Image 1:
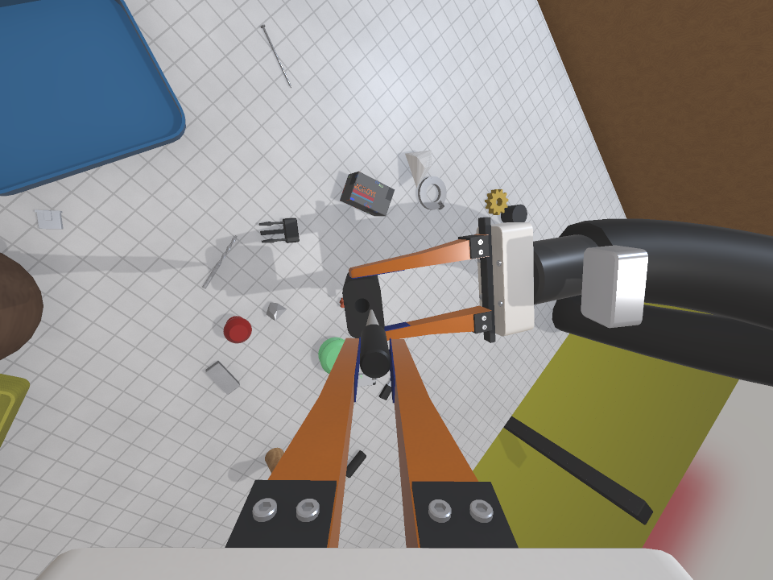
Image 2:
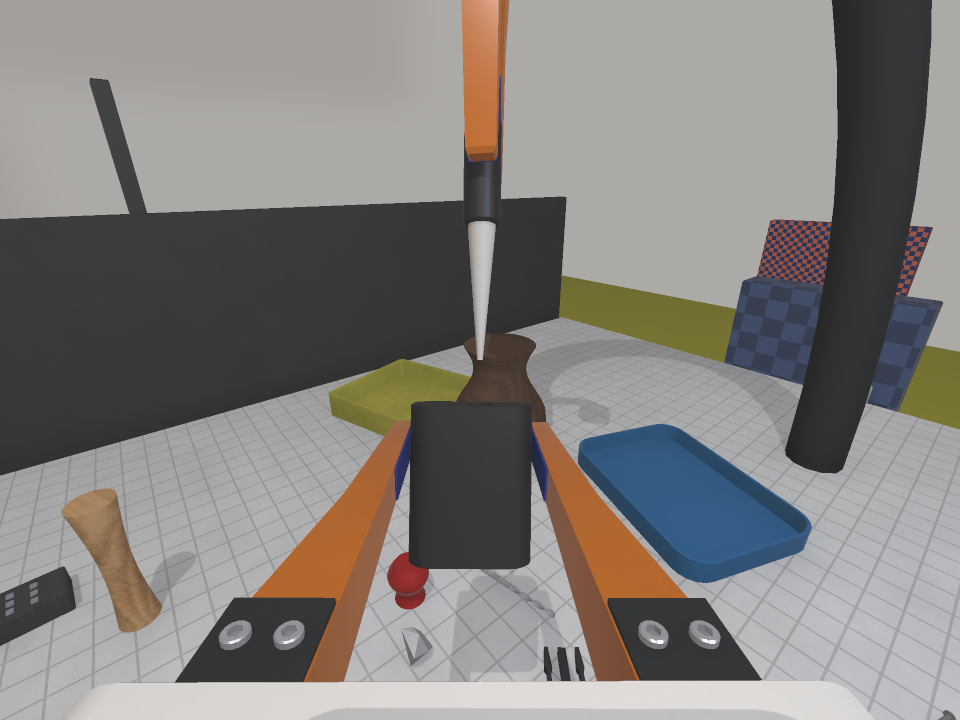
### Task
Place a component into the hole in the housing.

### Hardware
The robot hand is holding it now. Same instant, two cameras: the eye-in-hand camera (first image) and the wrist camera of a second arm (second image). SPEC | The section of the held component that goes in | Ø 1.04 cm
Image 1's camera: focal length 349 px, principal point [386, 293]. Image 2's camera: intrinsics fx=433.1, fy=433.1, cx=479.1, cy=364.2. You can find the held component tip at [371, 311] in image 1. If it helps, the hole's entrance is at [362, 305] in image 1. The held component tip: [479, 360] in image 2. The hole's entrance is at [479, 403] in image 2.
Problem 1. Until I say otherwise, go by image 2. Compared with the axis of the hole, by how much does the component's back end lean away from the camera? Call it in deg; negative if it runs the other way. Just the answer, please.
0
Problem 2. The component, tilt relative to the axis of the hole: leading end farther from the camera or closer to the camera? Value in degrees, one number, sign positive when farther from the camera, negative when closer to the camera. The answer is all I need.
0
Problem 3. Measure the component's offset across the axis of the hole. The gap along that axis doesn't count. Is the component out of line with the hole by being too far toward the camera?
Yes
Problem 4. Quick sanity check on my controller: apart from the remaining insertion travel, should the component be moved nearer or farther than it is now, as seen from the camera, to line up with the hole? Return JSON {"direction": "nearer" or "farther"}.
{"direction": "farther"}
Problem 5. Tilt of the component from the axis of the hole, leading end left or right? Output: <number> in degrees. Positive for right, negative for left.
0
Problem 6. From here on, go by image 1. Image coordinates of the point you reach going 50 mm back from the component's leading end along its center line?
[373, 335]
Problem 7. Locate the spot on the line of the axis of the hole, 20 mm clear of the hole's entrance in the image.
[361, 313]
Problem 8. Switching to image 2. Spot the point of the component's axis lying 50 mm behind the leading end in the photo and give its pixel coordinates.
[481, 224]
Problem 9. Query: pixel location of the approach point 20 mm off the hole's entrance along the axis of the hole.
[480, 351]
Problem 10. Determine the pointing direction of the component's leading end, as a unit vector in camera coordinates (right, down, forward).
[-0.01, 1.00, -0.02]
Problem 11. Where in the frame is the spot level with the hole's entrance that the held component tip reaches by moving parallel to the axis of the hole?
[479, 405]
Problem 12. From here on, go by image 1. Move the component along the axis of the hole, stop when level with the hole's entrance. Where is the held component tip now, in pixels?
[370, 304]
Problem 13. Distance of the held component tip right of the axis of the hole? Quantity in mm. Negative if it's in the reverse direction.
6.5
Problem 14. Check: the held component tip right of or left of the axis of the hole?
right
